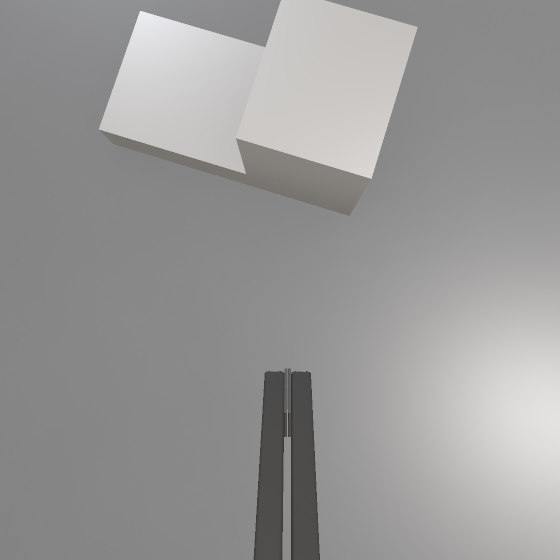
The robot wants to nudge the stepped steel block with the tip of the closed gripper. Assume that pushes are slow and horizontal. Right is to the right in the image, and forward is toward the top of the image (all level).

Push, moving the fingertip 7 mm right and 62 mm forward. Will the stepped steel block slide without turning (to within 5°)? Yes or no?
No

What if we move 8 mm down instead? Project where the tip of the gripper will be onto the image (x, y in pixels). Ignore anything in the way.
(287, 377)

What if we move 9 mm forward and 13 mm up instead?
(287, 350)

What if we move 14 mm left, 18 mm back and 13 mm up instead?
(233, 461)

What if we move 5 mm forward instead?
(287, 362)
